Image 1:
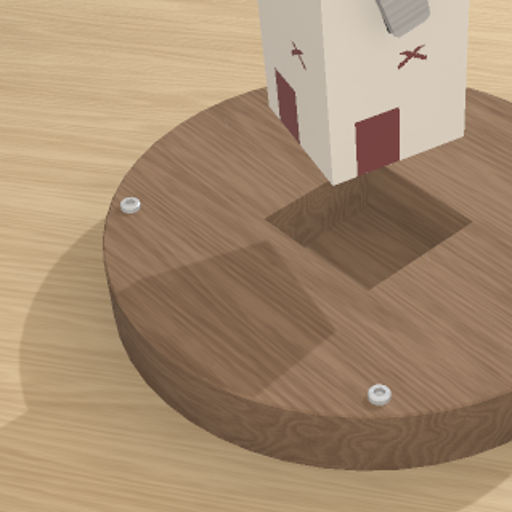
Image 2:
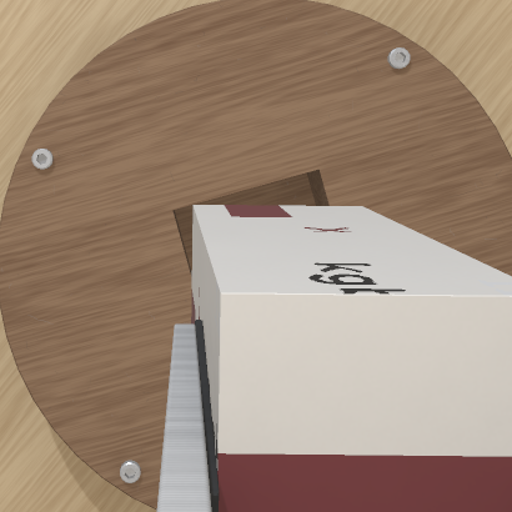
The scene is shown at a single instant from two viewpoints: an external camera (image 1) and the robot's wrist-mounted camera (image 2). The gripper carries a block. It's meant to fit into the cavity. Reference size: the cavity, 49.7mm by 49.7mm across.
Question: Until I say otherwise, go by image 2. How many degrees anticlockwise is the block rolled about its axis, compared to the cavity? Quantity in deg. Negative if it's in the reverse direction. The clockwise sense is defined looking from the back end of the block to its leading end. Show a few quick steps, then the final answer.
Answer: Across its leading end, its midline runs from [191, 288] to [360, 289]
Matched to the cavity, that would run from [194, 311] to [357, 266]
So it's rolled about 16° clockwise
=> -16

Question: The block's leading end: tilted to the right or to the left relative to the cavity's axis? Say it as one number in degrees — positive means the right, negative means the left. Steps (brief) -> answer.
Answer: Leading end at [275, 288]
50 mm back along its center line: [321, 360]
If it were straight, that would be at [317, 344]
The difference has a component of 4.3 px to the right
At about 5.27 px/mm, that's 4.3 / 5.27 = 0.8 mm
Its back end leans asin(0.8 / 50) = 1° that way, so its leading end points to the left
=> -1

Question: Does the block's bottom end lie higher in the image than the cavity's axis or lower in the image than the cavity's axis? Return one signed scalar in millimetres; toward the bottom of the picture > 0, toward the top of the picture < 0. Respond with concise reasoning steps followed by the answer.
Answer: Leading end at [275, 288], cavity at [266, 262]
Gap along the axis ≈ 38.0 mm
Pushed straight in, it lands at [257, 264]
Its miss has a component of 1.6 px toward the bottom of the picture
Scale that way ≈ 3.06 px/mm
Offset = 1.6 / 3.06 = 0.5 mm
=> +0.5

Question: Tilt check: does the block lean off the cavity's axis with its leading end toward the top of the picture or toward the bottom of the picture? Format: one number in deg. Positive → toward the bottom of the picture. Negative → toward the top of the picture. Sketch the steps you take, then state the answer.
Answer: Leading end at [275, 288]
50 mm back along its center line: [321, 360]
If it were straight, that would be at [317, 344]
The difference has a component of 16.3 px toward the bottom of the picture
At about 5.25 px/mm, that's 16.3 / 5.25 = 3.1 mm
Its back end leans asin(3.1 / 50) = 4° that way, so its leading end points toward the top of the picture
=> -4

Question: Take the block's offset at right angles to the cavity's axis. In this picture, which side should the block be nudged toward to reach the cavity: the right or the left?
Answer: It should be nudged toward the right.

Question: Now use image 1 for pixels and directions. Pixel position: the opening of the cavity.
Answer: [368, 220]

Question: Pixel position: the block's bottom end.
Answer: [364, 121]

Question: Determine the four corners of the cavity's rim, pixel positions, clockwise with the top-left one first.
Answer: [263, 219], [369, 156], [473, 221], [366, 291]

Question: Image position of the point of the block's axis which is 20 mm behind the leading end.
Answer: [362, 67]

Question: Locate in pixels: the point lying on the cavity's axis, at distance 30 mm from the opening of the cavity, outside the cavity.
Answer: [369, 146]

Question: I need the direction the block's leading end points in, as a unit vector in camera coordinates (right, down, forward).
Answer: [0.08, 0.64, 0.76]

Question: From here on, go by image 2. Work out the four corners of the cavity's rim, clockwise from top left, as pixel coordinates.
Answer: [172, 210], [319, 169], [360, 315], [213, 356]

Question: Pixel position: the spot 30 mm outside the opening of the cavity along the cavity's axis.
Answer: [281, 281]

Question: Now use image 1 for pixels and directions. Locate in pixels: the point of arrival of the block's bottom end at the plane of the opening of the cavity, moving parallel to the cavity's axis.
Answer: [362, 215]
